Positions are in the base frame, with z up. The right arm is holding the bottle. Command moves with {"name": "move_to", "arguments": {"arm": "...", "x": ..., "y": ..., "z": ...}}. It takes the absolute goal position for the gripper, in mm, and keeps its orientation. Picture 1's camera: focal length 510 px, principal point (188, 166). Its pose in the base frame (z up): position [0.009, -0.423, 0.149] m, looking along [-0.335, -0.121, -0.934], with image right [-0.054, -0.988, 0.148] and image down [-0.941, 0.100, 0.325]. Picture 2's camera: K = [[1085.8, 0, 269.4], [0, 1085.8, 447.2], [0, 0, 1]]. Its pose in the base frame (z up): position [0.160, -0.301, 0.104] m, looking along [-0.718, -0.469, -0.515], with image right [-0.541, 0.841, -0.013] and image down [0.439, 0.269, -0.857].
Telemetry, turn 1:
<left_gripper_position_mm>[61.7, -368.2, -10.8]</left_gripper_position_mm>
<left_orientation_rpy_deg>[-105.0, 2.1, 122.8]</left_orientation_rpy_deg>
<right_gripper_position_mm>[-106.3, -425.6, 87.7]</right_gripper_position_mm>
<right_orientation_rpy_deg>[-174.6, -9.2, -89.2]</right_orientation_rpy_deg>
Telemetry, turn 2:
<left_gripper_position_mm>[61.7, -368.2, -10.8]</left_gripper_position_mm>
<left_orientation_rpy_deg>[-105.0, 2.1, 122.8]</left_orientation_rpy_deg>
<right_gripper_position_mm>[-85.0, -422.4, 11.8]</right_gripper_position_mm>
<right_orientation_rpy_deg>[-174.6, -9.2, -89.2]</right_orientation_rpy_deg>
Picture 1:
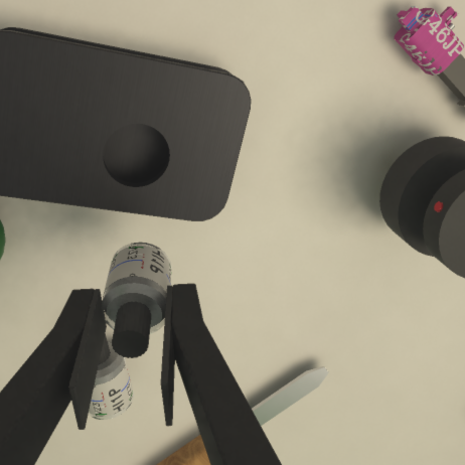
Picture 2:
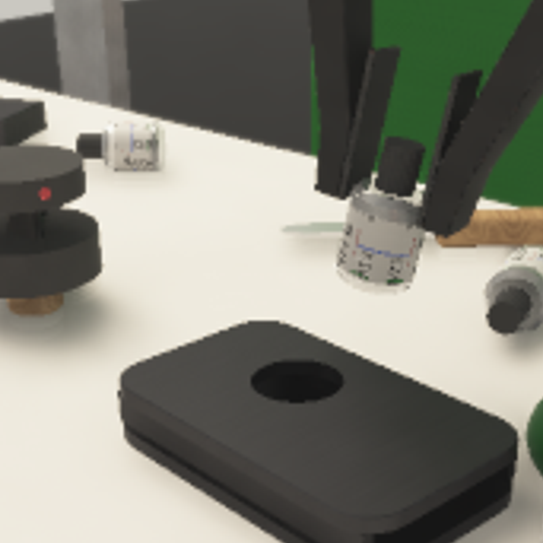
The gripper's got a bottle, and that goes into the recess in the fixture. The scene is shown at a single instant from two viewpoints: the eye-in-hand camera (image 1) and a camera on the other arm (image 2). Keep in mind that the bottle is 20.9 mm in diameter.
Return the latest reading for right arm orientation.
[-174.6, -9.2, -89.2]

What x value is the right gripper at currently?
-85.0

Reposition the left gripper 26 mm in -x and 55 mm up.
{"name": "move_to", "arguments": {"arm": "left", "x": 35.7, "y": -368.2, "z": 44.2}}
